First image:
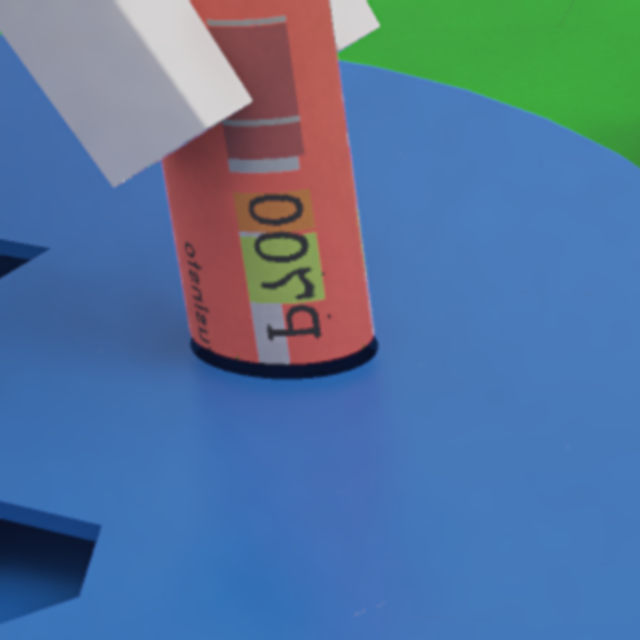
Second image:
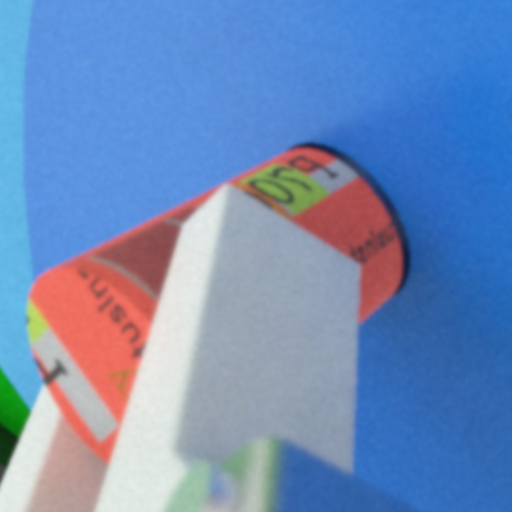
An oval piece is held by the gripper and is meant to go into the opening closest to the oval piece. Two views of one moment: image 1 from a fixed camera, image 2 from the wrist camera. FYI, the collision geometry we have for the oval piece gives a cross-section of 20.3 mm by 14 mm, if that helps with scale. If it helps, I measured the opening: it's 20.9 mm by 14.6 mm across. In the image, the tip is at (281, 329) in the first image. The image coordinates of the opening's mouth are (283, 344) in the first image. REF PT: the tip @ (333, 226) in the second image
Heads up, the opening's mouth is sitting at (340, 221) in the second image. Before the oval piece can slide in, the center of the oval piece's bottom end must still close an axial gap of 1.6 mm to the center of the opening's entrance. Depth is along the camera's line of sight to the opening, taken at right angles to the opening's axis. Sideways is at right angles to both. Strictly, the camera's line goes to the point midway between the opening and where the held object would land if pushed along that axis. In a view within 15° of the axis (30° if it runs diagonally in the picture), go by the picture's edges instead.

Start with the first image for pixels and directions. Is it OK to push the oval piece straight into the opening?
Yes. It's lined up and straight, so slide it straight in.
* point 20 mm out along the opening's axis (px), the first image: (256, 159)
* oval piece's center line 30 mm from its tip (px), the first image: (238, 46)
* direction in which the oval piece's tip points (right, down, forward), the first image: [0.06, 0.88, 0.48]
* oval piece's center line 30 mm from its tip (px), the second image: (165, 338)
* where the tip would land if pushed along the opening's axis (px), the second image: (340, 221)
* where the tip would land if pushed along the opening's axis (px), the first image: (283, 344)
